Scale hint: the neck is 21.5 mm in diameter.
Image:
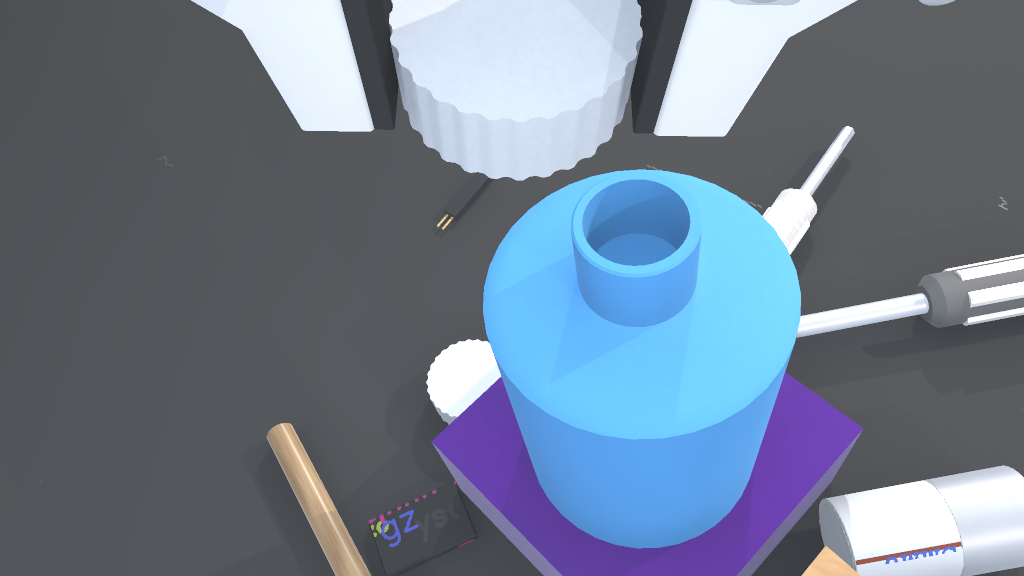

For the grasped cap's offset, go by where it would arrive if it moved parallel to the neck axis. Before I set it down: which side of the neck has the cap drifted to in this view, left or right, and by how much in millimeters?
Left, 15.1 millimeters
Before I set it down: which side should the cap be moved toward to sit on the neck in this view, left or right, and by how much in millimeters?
Right, 15.1 millimeters
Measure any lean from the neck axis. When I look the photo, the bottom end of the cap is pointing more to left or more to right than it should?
left
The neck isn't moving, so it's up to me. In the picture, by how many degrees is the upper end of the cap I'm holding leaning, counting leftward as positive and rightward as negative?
-8°
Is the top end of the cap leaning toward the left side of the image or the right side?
Right side
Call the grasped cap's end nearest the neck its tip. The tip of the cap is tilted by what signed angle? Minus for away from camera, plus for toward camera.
-9°
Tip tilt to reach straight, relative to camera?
9° toward the camera.
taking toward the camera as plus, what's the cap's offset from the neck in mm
+3.5 mm
